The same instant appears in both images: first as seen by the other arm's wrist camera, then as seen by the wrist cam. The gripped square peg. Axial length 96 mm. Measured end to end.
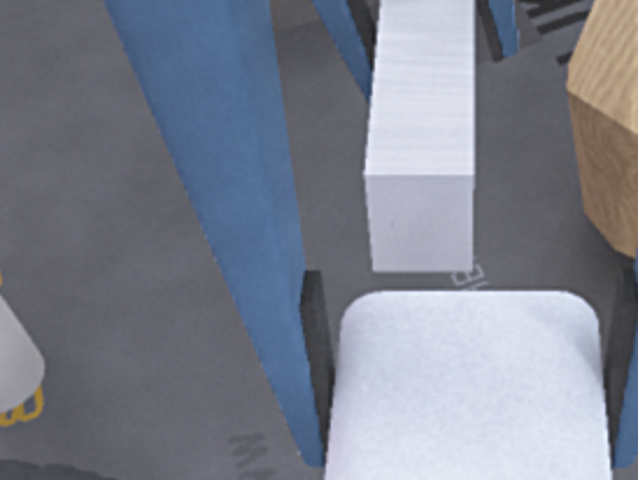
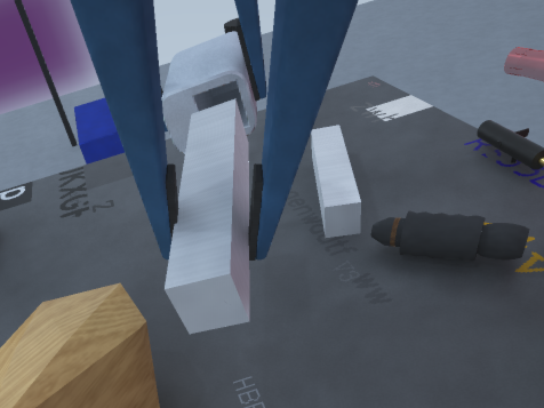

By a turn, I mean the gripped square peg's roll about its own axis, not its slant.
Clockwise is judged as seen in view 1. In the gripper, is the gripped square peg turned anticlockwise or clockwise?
Clockwise
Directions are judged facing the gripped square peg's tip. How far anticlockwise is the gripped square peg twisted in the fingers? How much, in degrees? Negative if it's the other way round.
-19
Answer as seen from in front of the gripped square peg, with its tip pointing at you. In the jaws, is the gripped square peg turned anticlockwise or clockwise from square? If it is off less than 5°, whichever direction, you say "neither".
Clockwise
